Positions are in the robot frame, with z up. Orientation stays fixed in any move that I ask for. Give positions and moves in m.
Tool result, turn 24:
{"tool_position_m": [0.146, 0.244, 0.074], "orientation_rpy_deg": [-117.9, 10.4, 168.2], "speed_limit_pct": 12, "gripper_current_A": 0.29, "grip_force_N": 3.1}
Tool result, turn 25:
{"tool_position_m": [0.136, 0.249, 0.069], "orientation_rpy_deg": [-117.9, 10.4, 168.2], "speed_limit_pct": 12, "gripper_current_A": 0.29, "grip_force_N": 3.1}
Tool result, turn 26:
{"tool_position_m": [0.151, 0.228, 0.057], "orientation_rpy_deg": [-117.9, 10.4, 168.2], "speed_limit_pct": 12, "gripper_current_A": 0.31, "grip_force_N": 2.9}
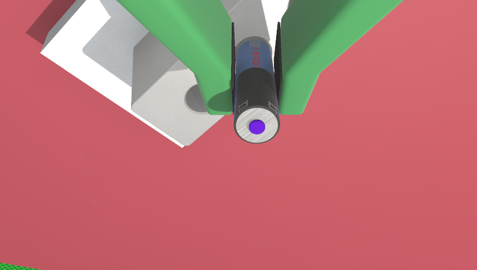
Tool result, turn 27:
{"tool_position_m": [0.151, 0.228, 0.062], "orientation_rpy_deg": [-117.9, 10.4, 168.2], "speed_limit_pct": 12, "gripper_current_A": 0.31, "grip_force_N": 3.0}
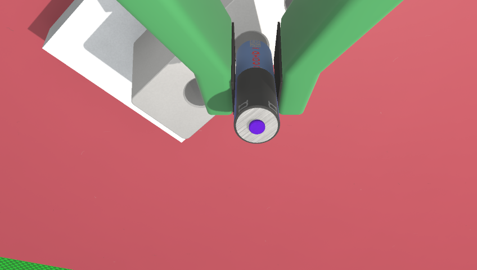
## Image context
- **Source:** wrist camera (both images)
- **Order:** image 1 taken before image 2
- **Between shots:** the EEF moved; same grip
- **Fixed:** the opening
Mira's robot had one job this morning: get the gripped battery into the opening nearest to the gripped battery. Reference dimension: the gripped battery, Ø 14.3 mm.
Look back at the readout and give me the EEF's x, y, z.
[0.151, 0.228, 0.062]
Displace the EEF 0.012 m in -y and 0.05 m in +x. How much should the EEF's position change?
[0.050, -0.012, 0.000]
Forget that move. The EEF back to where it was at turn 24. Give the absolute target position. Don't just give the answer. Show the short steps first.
Now at [0.151, 0.228, 0.062]
Move by [-0.005, 0.016, 0.012]
x: 0.151 - 0.005 = 0.146
y: 0.228 + 0.016 = 0.244
z: 0.062 + 0.012 = 0.074
Answer: [0.146, 0.244, 0.074]
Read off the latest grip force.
3.0 N
